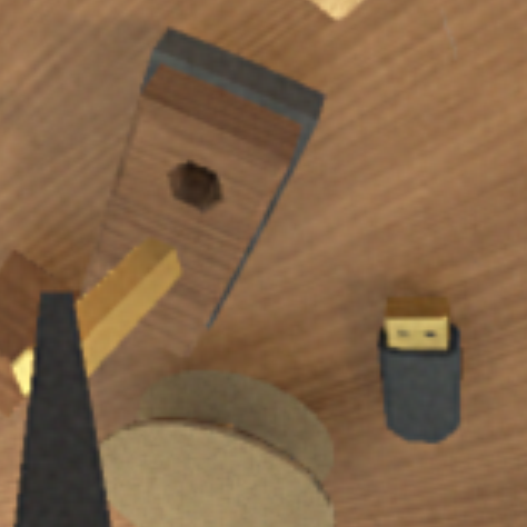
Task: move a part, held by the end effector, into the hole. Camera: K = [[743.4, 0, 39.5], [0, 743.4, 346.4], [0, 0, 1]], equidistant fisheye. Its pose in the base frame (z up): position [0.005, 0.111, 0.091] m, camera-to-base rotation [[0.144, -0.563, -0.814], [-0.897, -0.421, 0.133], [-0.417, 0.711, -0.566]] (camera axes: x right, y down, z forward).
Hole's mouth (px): (193, 187)
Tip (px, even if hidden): (158, 260)
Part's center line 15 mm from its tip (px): (116, 302)
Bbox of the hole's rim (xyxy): [166, 163, 220, 210]
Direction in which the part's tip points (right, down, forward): [0.56, -0.53, 0.64]
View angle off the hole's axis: 39 degrees
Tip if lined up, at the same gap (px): (176, 222)
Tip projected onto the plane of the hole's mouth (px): (175, 225)
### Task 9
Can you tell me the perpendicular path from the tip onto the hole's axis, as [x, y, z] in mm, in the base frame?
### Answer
[9.9, -0.4, 0.0]
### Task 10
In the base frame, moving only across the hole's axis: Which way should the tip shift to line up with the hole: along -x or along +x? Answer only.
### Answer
+x
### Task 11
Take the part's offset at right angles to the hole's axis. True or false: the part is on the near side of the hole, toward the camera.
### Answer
False
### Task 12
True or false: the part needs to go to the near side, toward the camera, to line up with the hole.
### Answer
True
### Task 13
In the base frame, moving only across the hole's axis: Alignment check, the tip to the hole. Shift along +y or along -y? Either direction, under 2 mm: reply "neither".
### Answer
neither
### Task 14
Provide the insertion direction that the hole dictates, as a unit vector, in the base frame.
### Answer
[0.00, 0.00, -1.00]
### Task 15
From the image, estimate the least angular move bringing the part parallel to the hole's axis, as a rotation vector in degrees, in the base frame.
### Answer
[11, -8, 0]
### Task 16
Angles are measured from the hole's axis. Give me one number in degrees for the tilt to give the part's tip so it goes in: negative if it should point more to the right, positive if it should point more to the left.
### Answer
+11°
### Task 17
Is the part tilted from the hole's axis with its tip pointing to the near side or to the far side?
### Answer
Far side
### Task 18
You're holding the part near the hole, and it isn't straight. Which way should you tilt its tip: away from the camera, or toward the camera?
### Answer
toward
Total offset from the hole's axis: 9.9 mm
